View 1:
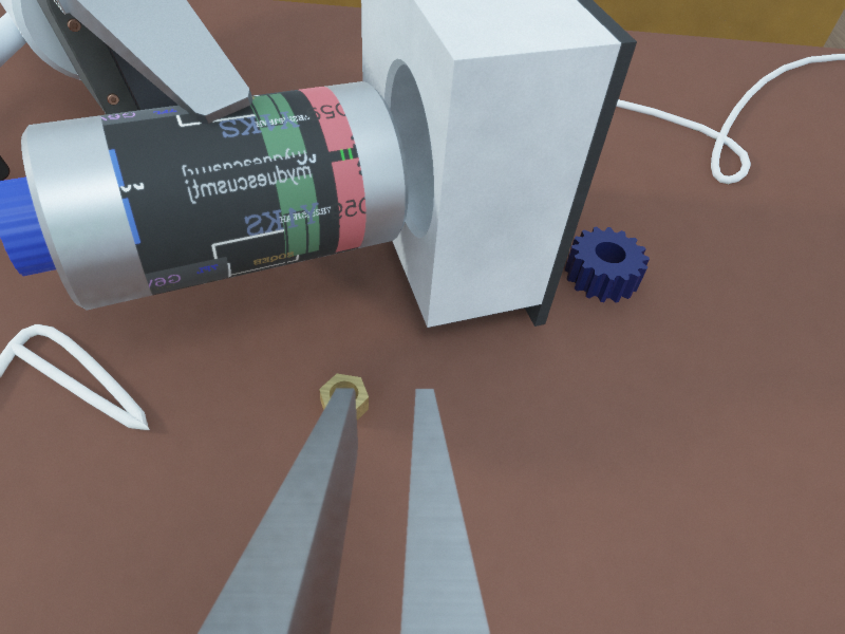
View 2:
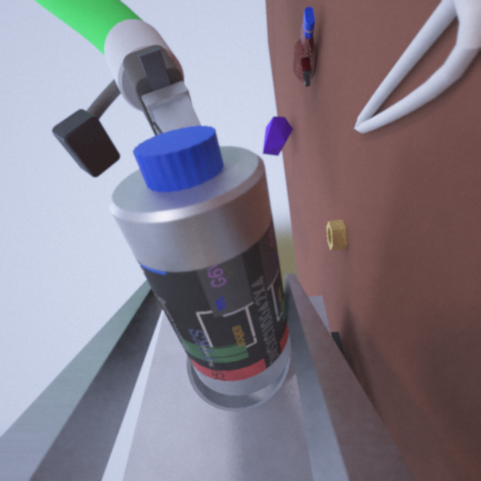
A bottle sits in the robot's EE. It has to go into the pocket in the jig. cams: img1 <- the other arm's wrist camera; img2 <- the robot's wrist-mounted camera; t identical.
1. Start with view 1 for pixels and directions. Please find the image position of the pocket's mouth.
[406, 151]
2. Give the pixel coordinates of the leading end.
[378, 163]
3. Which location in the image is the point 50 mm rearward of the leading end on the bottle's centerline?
[239, 188]
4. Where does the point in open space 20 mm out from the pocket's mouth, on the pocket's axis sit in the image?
[351, 159]
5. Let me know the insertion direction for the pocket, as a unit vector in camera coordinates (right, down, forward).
[0.95, -0.19, 0.24]
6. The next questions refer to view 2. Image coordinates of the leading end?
[241, 346]
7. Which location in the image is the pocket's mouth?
[237, 353]
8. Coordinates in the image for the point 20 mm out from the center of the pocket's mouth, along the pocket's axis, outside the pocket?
[231, 336]
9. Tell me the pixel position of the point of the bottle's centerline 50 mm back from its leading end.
[221, 284]
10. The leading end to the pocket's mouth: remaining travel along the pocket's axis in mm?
10.0 mm
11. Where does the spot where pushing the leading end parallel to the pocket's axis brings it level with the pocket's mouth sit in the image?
[244, 354]
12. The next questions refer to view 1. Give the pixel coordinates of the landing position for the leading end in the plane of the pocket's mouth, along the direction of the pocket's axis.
[405, 159]
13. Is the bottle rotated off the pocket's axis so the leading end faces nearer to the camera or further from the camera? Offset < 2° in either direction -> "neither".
further
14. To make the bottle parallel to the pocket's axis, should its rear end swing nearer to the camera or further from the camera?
further
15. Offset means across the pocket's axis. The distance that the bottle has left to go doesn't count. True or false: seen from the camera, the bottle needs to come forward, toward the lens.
True
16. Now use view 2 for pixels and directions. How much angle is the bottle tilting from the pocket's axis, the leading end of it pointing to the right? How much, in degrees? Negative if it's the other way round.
0
